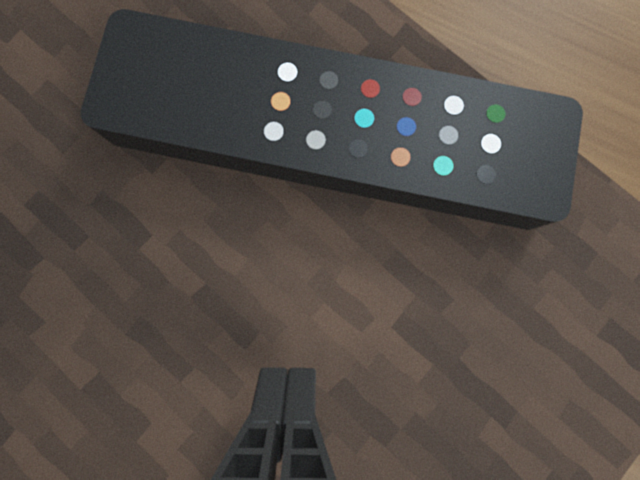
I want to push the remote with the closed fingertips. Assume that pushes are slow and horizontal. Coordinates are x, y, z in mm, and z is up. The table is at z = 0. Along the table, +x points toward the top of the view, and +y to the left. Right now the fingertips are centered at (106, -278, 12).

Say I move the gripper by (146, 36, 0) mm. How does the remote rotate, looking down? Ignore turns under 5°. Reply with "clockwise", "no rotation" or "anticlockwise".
clockwise

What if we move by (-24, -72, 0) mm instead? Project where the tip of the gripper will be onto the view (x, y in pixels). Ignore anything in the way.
(489, 455)
